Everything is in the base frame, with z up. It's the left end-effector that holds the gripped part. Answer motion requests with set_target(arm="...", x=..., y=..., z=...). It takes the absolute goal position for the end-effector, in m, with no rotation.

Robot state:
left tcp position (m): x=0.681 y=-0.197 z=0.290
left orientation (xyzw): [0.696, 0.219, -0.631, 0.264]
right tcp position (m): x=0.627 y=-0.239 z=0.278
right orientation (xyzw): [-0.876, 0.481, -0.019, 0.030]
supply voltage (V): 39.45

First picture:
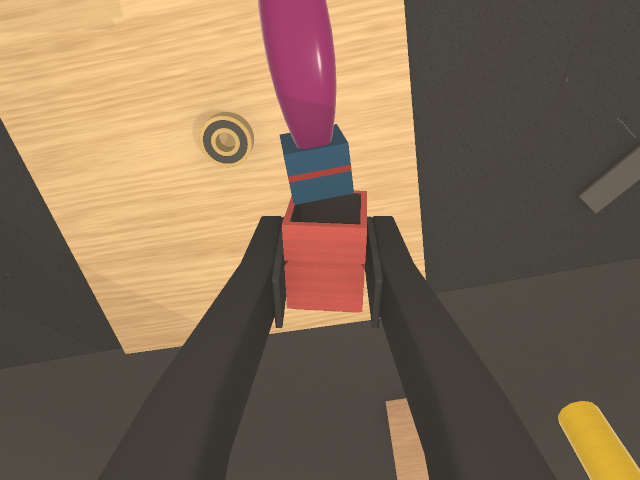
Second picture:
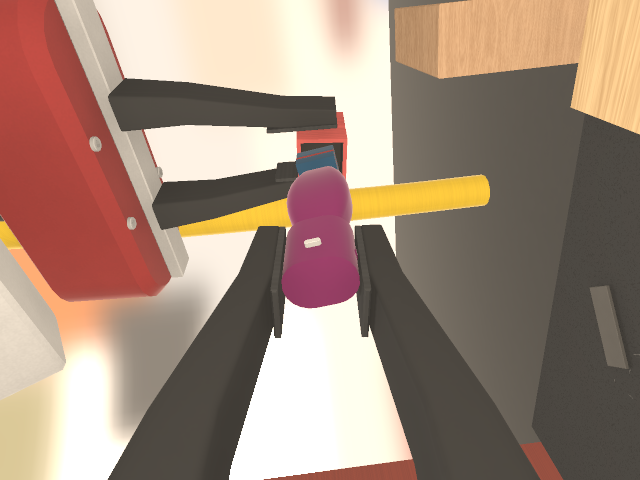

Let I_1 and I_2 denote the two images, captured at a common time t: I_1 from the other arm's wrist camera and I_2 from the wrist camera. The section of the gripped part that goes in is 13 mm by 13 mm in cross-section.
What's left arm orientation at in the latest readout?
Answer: [0.696, 0.219, -0.631, 0.264]
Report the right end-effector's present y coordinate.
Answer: -0.239
